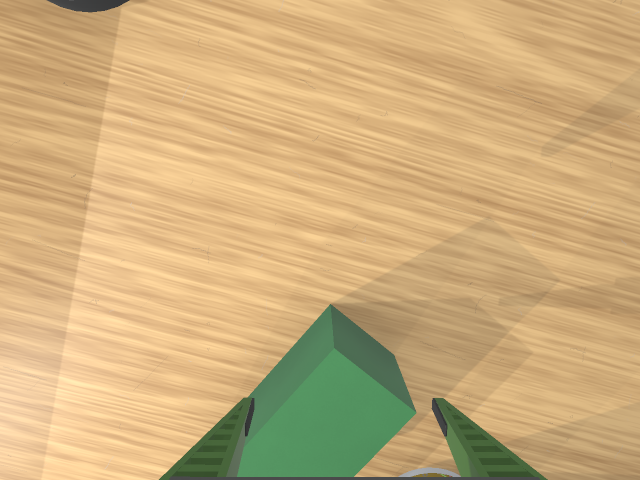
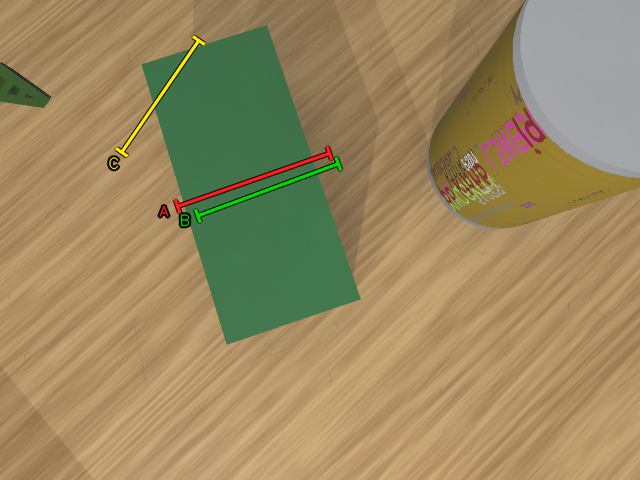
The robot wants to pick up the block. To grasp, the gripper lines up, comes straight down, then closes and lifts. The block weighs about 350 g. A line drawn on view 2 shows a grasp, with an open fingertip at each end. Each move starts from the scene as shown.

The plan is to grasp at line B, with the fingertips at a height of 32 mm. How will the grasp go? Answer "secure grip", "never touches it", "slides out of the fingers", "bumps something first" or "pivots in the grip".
secure grip

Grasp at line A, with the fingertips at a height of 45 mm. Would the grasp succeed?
Yes.
